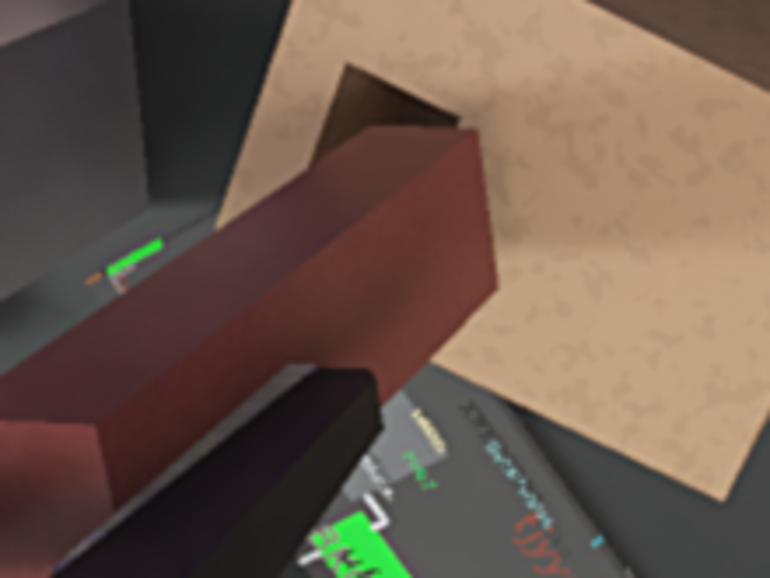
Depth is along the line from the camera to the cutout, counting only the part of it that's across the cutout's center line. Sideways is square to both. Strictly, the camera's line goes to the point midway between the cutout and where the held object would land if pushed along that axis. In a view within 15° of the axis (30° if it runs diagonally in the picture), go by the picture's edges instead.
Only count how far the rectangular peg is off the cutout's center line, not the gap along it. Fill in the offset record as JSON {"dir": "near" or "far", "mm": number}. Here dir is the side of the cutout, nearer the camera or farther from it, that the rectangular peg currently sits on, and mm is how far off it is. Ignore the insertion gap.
{"dir": "near", "mm": 7.1}

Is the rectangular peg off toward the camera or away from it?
toward

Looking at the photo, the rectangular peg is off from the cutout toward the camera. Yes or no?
Yes

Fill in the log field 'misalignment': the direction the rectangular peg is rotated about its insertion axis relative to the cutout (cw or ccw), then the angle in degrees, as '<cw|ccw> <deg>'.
ccw 27

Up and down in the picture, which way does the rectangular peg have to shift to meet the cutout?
Up
